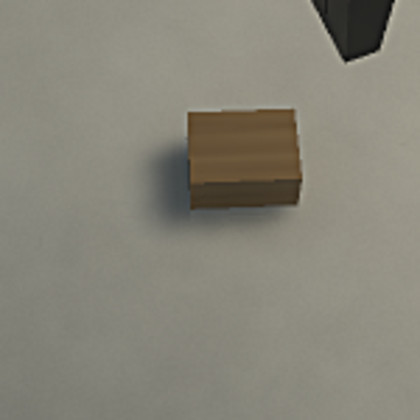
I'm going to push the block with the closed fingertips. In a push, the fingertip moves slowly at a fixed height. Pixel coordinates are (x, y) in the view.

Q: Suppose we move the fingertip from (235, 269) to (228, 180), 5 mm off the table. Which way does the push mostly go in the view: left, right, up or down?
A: up

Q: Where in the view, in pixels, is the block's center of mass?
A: (242, 158)

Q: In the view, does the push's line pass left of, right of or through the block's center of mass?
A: Left of it

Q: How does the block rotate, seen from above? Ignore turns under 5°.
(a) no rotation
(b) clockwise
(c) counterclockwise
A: b
